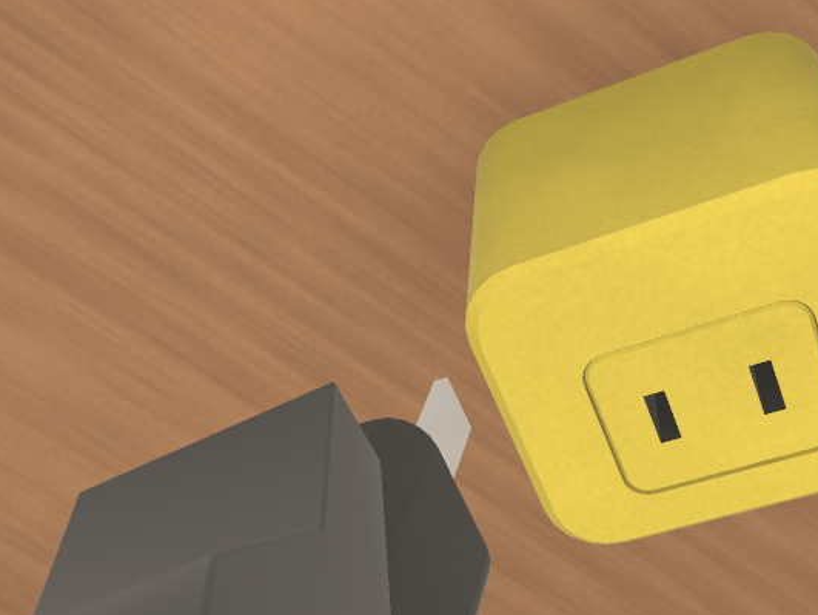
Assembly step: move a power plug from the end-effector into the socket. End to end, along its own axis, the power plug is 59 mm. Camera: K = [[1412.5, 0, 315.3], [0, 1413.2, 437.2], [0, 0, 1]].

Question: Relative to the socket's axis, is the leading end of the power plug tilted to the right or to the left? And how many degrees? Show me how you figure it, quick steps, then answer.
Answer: Leading end at (399, 418)
10 mm back along its center line: (376, 469)
If it were straight, that would be at (391, 475)
The difference has a component of 14.2 px to the left
At about 9.98 px/mm, that's 14.2 / 9.98 = 1.4 mm
Its rear end leans asin(1.4 / 10) = 8° that way, so its leading end points to the right
Answer: 8 degrees right
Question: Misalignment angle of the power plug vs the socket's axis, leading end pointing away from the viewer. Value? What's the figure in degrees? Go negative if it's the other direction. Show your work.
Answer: Leading end at (399, 418)
10 mm back along its center line: (376, 469)
If it were straight, that would be at (391, 475)
The difference has a component of 5.3 px toward the viewer
At about 8.1 px/mm, that's 5.3 / 8.1 = 0.7 mm
Its rear end leans asin(0.7 / 10) = 4° that way, so its leading end points away from the viewer
Answer: 4
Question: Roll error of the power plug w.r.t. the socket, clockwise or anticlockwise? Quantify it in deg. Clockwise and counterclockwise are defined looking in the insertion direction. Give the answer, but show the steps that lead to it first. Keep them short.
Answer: Across its leading end, its midline runs from (340, 434) to (460, 400)
Matched to the socket, that would run from (339, 432) to (461, 403)
So it's rolled about 2° anticlockwise
Answer: 2 degrees anticlockwise
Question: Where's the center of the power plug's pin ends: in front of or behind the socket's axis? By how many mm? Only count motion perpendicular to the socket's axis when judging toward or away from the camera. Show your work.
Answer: Leading end at (399, 418), socket at (714, 402)
Gap along the axis ≈ 23.5 mm
Pushed straight in, it lands at (414, 305)
Its miss has a component of 110.8 px toward the viewer
Scale that way ≈ 7.09 px/mm
Offset = 110.8 / 7.09 = 15.6 mm
Answer: 15.6 mm in front
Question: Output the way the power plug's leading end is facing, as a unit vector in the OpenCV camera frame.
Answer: [0.27, -0.53, 0.81]
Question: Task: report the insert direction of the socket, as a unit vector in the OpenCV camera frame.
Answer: [0.12, -0.58, 0.80]
